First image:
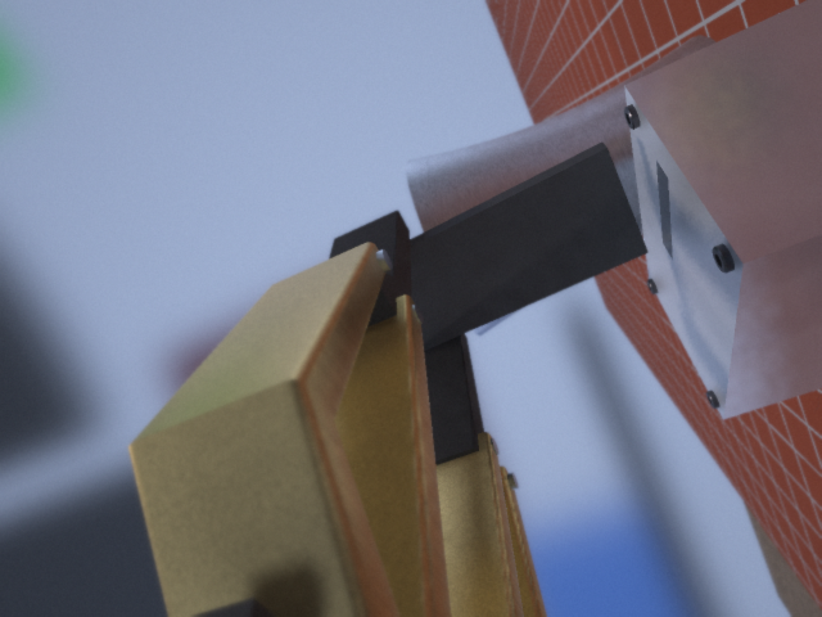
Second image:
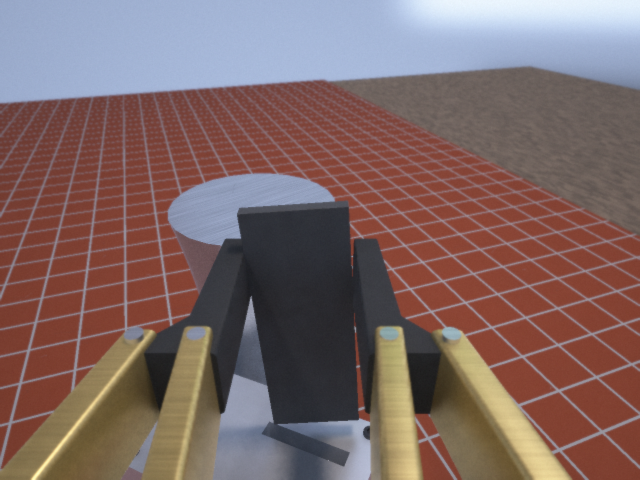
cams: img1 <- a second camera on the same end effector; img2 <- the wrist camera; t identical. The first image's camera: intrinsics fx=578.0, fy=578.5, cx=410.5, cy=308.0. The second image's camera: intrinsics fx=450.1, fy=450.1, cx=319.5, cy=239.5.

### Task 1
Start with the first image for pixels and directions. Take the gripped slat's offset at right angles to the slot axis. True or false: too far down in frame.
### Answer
False
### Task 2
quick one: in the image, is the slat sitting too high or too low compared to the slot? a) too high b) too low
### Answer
a
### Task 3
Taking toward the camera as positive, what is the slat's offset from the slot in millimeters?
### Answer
-3 mm
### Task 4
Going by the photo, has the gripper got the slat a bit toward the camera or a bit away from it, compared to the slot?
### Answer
A bit away from the camera, 3 mm.
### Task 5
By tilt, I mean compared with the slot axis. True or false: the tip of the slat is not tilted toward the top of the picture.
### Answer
False
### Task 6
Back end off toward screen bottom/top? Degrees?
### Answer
Toward screen bottom, 2.6°
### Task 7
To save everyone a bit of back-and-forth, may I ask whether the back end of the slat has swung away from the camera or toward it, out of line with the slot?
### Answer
Away
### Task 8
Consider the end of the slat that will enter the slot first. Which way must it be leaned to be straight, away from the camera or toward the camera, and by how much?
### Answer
Away from the camera, 3.8°
